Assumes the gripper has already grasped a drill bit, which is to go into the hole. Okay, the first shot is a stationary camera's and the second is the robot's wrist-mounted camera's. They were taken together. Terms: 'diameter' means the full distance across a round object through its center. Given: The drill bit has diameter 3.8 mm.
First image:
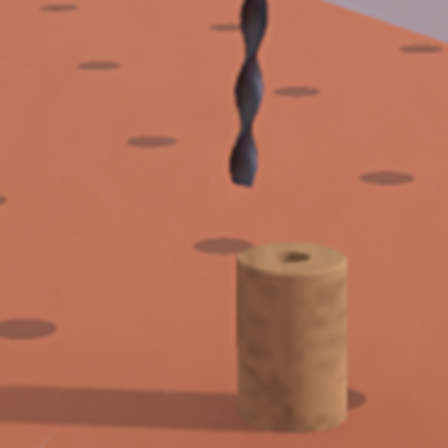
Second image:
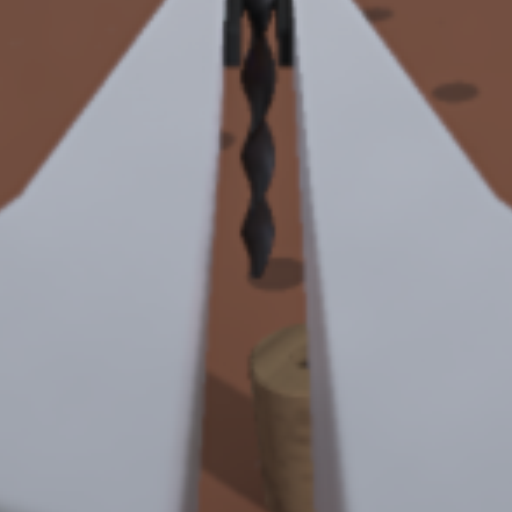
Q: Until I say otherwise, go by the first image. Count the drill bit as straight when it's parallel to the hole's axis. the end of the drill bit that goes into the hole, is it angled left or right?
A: left
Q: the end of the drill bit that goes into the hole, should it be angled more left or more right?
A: right
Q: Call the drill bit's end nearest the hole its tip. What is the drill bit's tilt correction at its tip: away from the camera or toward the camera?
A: The tip needs 3° away from the camera.
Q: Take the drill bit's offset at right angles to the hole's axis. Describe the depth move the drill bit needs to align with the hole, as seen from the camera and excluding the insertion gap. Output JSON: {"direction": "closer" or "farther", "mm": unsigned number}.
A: {"direction": "farther", "mm": 0.8}
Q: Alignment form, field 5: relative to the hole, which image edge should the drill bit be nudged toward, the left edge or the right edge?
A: Right edge
